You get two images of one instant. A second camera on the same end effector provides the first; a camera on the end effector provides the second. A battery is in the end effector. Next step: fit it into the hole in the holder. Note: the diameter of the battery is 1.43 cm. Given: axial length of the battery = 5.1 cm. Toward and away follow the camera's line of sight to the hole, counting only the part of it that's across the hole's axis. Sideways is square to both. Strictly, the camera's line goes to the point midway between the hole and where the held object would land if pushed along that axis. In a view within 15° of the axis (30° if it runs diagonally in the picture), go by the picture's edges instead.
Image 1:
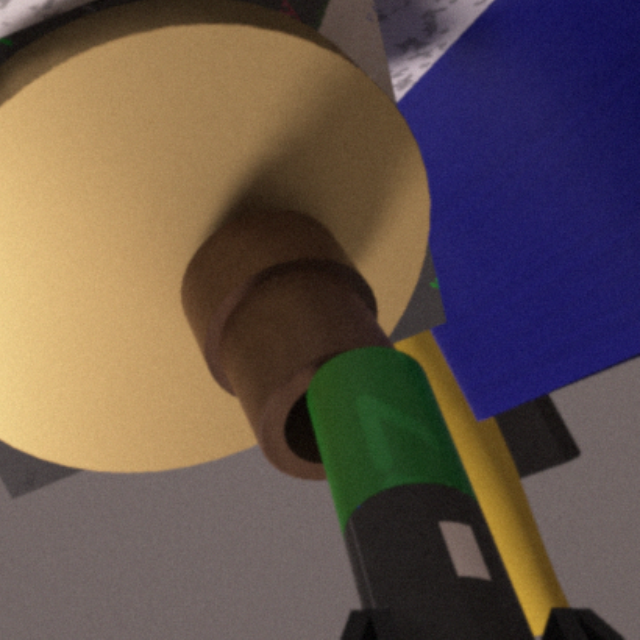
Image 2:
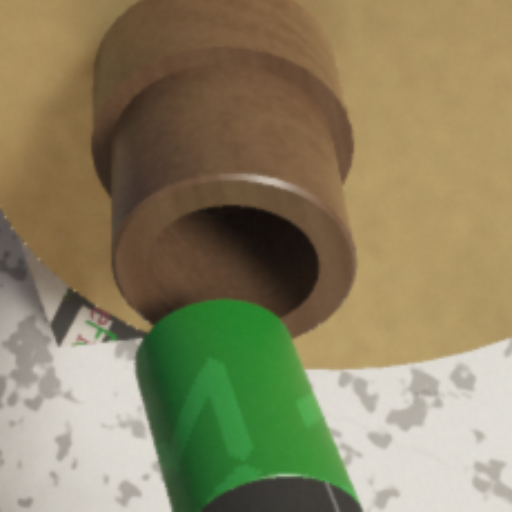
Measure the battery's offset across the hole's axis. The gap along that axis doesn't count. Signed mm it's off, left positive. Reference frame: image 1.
-4.5 mm

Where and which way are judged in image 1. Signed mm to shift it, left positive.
4.5 mm

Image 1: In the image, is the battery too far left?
No

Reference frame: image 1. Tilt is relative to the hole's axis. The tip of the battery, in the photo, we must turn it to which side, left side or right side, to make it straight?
left

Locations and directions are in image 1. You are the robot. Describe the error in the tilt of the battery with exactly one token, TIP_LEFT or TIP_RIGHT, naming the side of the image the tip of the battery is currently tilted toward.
TIP_RIGHT

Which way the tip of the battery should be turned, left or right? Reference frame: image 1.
It should be turned to the left.

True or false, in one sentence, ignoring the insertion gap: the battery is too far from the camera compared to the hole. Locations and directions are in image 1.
False, it is not too far from the camera.

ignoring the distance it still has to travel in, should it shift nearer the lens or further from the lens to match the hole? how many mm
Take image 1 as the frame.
further from the lens, 6.3 mm
